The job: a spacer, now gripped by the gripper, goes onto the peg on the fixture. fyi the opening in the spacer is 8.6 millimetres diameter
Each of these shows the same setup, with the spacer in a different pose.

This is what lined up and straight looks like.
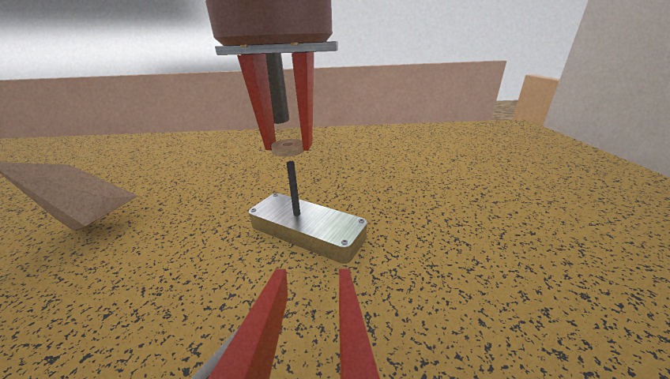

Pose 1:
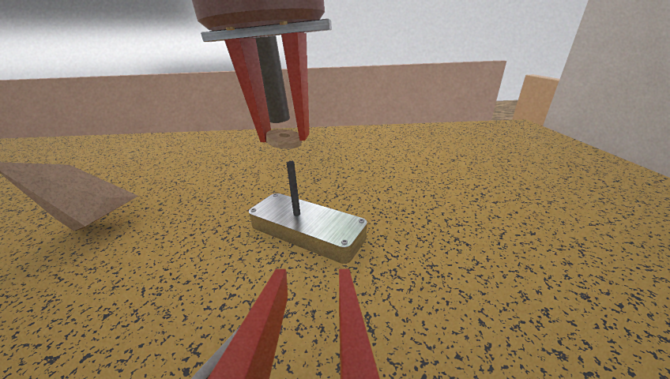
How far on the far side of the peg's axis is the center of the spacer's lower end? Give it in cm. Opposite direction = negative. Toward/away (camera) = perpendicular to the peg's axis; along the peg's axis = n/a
-0.78

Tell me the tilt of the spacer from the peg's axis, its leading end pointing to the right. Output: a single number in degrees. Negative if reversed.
-10

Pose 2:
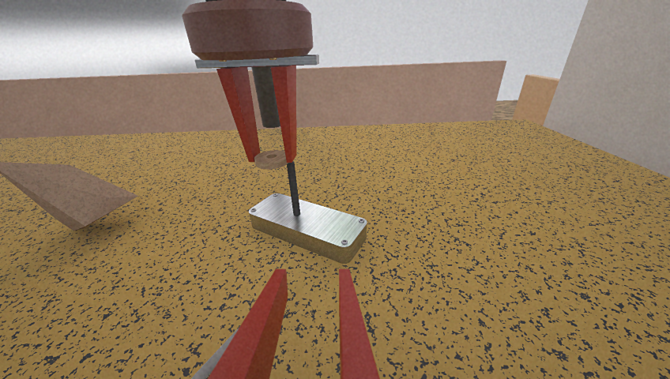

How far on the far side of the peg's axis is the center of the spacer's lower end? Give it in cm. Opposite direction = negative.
-0.33

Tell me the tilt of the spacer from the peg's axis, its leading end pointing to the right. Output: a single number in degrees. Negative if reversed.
0

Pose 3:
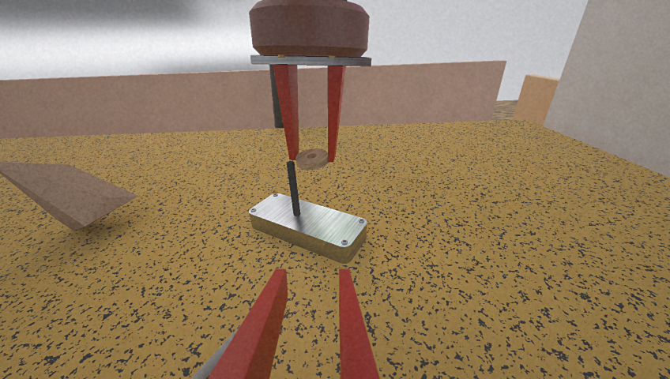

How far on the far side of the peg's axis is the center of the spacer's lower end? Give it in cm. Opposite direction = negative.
-0.83

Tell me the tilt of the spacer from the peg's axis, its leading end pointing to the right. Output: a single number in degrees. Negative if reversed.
4

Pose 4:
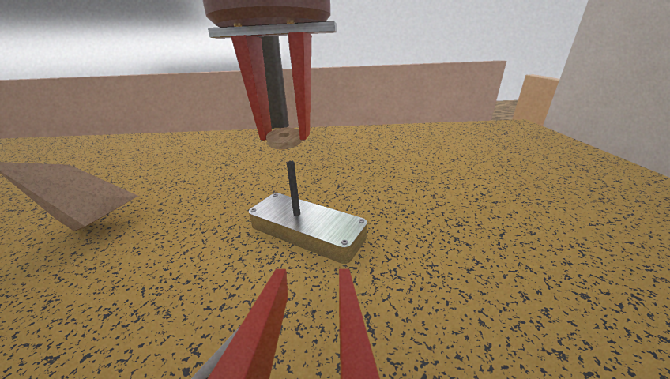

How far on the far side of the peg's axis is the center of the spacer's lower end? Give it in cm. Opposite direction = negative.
-0.66

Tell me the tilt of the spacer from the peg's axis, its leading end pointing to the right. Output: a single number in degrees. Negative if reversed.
1

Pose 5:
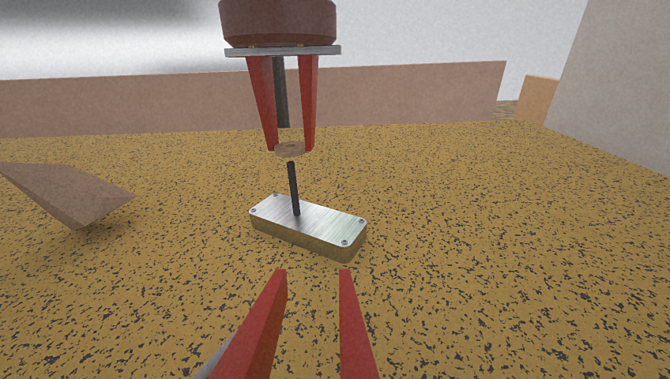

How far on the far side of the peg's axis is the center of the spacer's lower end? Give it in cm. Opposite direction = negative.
0.16

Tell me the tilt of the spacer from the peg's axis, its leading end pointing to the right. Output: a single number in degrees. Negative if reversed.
1

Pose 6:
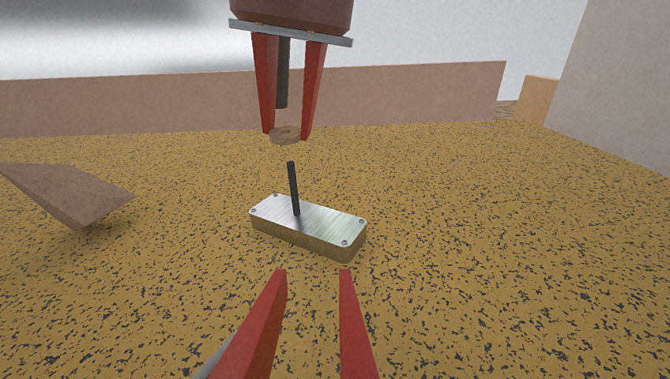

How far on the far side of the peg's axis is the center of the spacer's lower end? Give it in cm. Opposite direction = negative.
0.35
